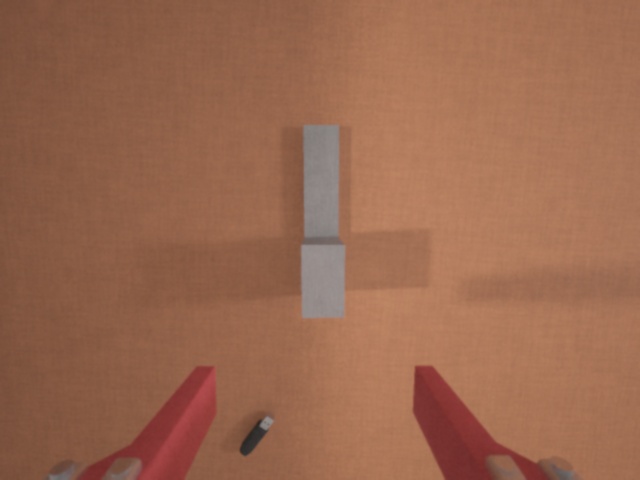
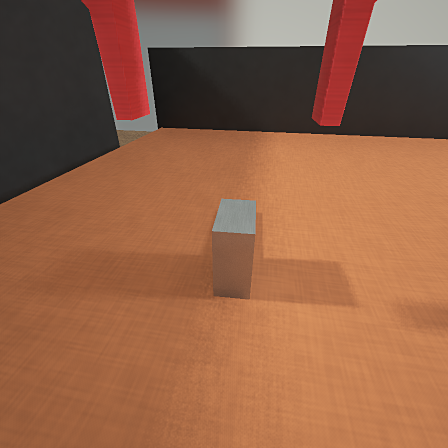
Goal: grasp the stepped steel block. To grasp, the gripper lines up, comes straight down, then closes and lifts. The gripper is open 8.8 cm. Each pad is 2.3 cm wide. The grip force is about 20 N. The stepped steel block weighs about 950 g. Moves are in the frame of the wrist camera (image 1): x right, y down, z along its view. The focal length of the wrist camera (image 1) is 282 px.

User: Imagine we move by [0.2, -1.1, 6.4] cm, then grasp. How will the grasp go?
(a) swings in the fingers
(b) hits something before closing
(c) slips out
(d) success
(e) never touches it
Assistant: e

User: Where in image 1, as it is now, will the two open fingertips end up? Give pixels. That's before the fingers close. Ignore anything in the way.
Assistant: [254, 323] and [384, 323]

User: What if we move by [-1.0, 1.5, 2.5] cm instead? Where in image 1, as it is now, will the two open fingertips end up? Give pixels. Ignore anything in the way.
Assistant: [214, 393] and [378, 393]

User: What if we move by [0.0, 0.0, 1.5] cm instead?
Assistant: [227, 373] and [403, 373]

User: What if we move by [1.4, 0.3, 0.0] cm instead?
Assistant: [246, 397] and [443, 397]

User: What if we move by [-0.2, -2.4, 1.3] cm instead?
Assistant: [221, 325] and [400, 325]
